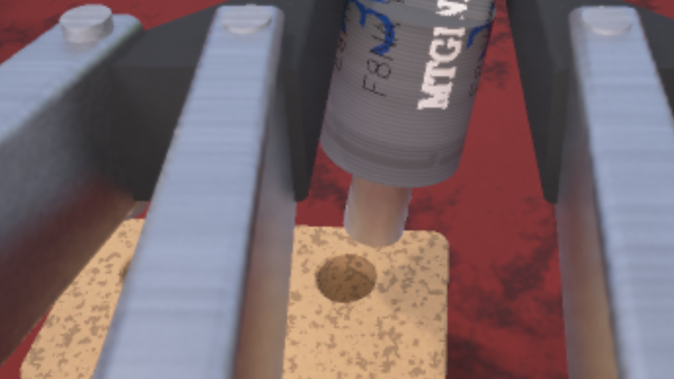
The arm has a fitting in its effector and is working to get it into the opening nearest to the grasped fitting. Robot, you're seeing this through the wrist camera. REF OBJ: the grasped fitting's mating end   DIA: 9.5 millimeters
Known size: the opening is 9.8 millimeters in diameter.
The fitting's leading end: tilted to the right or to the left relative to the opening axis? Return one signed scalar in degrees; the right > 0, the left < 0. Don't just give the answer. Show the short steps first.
Leading end at [372, 228]
30 mm back along its center line: [409, 55]
If it were straight, that would be at [366, 69]
The difference has a component of 44.6 px to the right
At about 7.06 px/mm, that's 44.6 / 7.06 = 6.3 mm
Its rear end leans asin(6.3 / 30) = 12° that way, so its leading end points to the left
Answer: -12

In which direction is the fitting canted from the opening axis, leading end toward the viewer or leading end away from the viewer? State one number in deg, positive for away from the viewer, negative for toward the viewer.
-9

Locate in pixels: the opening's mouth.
[346, 276]

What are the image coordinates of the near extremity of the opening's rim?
[347, 300]

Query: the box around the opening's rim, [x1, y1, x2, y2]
[316, 252, 376, 300]

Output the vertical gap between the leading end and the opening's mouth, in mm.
11.2

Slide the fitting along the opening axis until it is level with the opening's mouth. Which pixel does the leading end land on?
[374, 278]
